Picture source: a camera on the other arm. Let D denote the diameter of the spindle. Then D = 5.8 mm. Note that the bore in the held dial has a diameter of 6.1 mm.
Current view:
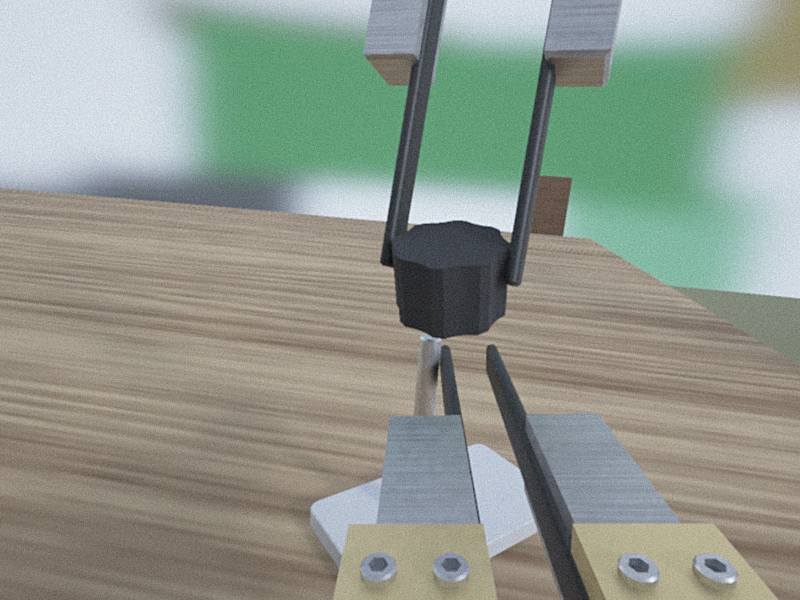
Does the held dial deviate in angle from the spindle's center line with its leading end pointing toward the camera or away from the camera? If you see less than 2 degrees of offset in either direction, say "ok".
away

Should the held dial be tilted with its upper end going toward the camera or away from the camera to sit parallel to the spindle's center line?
away

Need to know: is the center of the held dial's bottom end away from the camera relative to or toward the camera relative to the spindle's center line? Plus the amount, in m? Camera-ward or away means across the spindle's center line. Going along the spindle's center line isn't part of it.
0.0049 m toward

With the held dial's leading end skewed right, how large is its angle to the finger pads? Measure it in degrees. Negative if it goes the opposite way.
1

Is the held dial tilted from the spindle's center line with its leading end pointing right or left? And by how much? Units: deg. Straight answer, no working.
5 degrees right

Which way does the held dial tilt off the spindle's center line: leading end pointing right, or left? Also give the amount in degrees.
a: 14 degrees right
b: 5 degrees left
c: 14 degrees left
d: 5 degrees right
d
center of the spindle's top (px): (430, 336)
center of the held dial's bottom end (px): (450, 308)
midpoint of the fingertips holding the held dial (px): (448, 276)
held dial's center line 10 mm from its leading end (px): (449, 272)
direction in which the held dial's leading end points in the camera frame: [0.06, 0.86, 0.51]
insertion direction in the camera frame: [-0.07, 0.96, 0.27]
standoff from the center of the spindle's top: 0.0097 m
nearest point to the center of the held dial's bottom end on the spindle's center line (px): (434, 301)
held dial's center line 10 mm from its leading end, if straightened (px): (453, 268)
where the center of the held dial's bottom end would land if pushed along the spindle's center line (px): (446, 344)
